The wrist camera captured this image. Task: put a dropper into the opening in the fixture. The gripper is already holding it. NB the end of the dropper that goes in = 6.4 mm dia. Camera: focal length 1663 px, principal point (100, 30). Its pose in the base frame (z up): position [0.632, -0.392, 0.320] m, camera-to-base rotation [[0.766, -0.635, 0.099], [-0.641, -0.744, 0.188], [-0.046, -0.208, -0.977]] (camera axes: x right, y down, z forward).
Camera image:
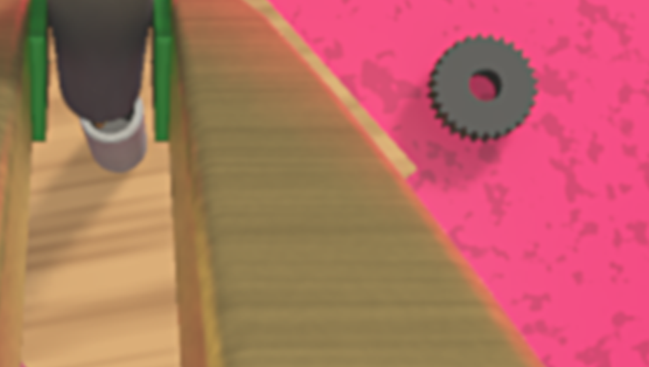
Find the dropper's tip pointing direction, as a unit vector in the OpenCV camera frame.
[0.00, 0.21, 0.98]

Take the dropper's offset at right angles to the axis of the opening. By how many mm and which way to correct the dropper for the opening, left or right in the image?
1.3 mm right

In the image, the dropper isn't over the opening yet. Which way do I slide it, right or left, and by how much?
Right, 1.3 mm

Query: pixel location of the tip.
(100, 124)

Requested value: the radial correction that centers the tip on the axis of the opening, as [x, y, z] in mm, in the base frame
[3.1, 1.7, 0.0]

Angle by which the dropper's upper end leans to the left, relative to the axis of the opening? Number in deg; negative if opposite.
-3

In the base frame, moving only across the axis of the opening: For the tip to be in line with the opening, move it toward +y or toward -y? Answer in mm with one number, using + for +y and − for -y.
1.7

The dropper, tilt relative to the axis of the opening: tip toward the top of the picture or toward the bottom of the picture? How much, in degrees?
0 degrees

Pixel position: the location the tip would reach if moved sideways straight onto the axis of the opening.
(108, 103)

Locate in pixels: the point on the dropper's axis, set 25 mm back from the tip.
(100, 95)

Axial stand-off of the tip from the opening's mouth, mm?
Unclear when looking along the axis: probably 0 to 22 mm. A side view would settle it.

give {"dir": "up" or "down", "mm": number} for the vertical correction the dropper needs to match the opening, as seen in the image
{"dir": "up", "mm": 3.3}

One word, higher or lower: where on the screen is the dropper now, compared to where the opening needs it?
lower

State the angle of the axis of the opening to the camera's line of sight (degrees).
10

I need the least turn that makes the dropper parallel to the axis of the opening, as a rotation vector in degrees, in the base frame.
[-1, -2, 0]

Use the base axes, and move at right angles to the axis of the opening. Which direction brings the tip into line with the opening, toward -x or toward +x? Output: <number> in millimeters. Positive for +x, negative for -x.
3.1

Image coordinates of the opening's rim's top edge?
(110, 85)

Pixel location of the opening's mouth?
(110, 109)

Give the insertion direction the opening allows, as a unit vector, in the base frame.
[0.00, 0.00, -1.00]

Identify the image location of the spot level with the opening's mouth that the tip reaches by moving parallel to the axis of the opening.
(102, 130)
